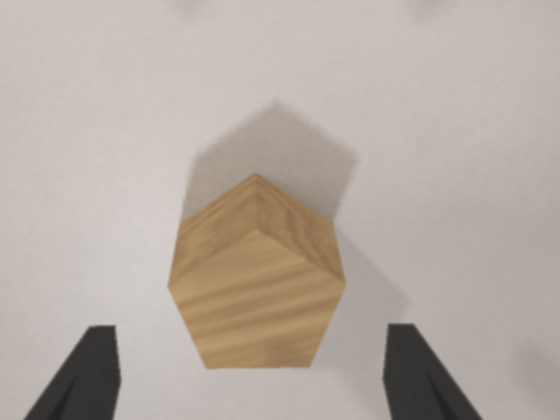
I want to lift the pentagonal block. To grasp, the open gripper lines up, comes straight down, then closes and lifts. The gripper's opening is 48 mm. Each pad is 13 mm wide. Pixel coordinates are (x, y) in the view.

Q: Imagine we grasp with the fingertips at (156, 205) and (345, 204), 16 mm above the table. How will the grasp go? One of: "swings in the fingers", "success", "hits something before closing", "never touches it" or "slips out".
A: slips out
